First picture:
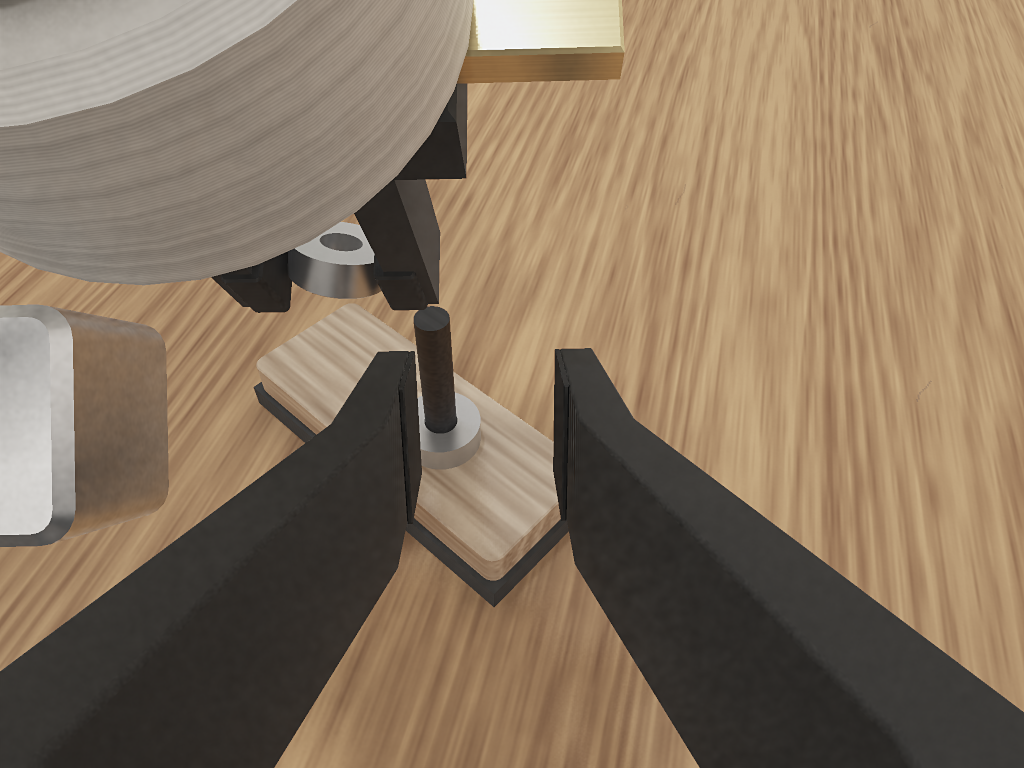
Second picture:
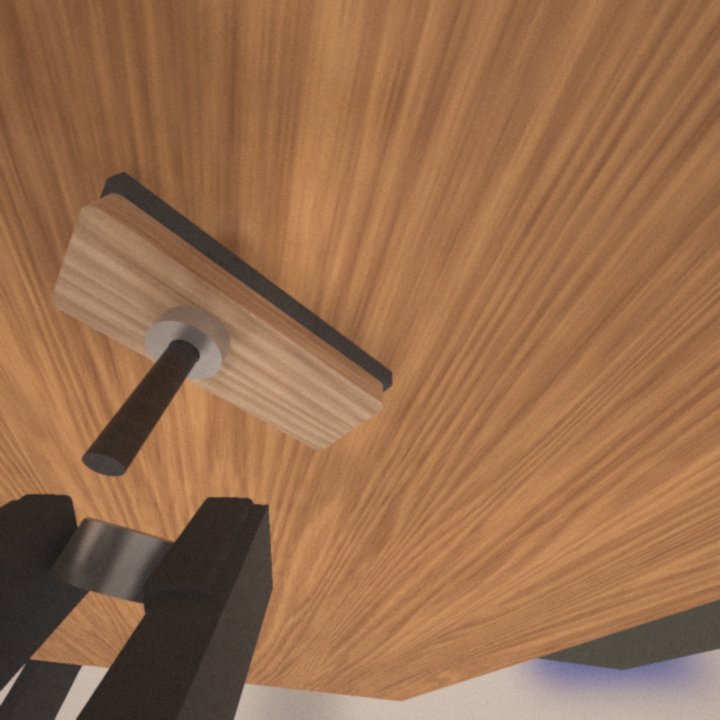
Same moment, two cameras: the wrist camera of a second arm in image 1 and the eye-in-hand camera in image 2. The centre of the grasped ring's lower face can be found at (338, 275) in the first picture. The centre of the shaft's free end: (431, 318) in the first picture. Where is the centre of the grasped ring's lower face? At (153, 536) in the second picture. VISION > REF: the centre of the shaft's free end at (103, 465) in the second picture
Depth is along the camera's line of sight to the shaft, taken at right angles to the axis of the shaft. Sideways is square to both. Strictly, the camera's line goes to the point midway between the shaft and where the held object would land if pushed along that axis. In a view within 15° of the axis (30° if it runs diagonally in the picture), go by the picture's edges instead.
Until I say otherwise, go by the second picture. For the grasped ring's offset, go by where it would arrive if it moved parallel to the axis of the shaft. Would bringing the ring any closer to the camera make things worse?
Yes
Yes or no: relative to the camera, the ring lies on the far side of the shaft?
No
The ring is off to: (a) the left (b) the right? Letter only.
b
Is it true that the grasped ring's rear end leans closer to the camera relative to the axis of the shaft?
no
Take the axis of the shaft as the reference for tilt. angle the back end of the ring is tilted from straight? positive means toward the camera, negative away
-17.8°
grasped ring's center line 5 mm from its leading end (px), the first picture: (340, 255)
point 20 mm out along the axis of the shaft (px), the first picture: (425, 250)
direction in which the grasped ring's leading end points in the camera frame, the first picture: [-0.19, 0.82, 0.54]
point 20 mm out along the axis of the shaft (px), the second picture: (30, 568)
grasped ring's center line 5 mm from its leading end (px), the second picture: (136, 569)
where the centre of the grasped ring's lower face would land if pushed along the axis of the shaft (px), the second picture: (189, 463)
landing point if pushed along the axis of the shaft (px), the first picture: (348, 324)
